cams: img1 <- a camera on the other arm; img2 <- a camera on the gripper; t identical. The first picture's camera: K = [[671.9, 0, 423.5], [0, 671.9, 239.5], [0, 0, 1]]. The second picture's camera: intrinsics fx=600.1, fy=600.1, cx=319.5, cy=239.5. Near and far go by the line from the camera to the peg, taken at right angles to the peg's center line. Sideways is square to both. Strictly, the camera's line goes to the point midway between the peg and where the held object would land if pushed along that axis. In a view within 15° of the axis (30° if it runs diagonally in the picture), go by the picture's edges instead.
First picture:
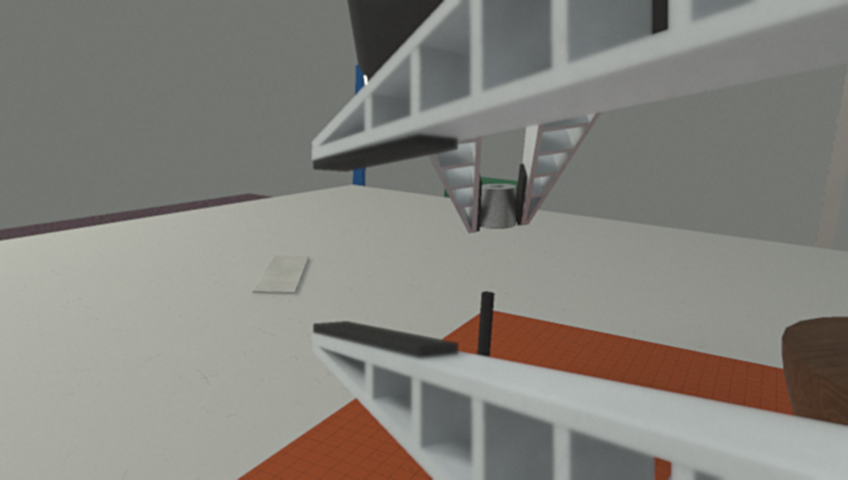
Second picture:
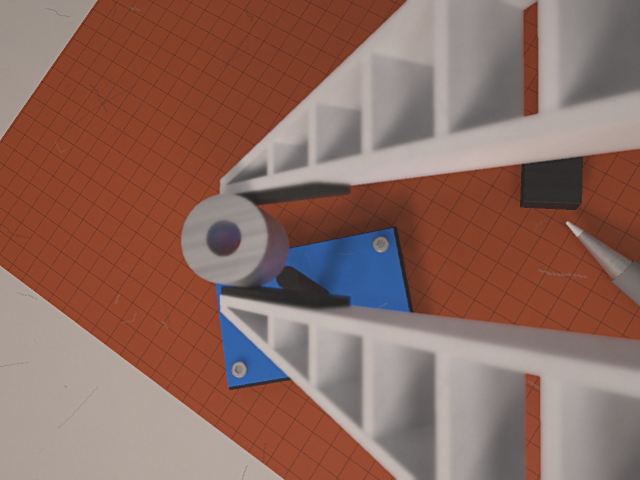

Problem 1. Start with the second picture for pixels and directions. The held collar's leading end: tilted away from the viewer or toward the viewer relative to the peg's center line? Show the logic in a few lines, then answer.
If it were straight, the held collar would be seen about 20° from end-on
It's seen about 18° from end-on
Its rear end leans 20 - 18 = 2° toward the viewer, so its leading end points away from the viewer
Final answer: away

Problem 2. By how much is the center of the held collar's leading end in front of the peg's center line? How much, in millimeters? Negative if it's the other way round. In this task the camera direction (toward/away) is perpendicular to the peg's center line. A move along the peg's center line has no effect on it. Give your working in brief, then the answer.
The second picture: leading end at [251, 248], peg at [287, 277]
The first picture: leading end at [497, 225], peg at [488, 293]
Let g be the gap along the axis, d the offset away from the second picture's camera, and s the offset downward in the second picture
s ≈ -1.6 mm
In the second picture it looks 10.3 mm out along the axis: 0.27 g + 0.96 d + 0.02 s = 10.3
In the first picture it looks 32.5 mm out along the axis: 0.96 g + 0.27 d + 0.09 s = 32.5
Solving: g = 33.6 mm, d = 1.3 mm
Final answer: -1.3

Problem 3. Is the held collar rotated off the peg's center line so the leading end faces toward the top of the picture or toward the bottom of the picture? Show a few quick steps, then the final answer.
Leading end at [251, 248]
10 mm back along its center line: [237, 243]
If it were straight, that would be at [237, 240]
The difference has a component of 2.9 px toward the bottom of the picture
At about 4.77 px/mm, that's 2.9 / 4.77 = 0.6 mm
Its rear end leans asin(0.6 / 10) = 3° that way, so its leading end points toward the top of the picture
Final answer: up

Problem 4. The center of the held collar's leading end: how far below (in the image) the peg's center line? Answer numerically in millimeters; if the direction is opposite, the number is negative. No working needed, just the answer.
-1.6
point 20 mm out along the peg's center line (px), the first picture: [491, 253]
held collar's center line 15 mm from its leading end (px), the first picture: [497, 194]
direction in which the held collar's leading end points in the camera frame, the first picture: [0.02, 0.98, 0.22]
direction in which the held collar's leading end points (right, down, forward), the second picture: [0.18, 0.12, 0.98]
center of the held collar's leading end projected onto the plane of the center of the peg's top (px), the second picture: [286, 269]
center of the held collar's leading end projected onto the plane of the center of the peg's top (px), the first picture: [492, 293]

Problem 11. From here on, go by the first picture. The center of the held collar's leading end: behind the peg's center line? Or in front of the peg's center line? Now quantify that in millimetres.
behind, 0.8 mm

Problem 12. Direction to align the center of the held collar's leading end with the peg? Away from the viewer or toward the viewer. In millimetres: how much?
toward, 0.8 mm
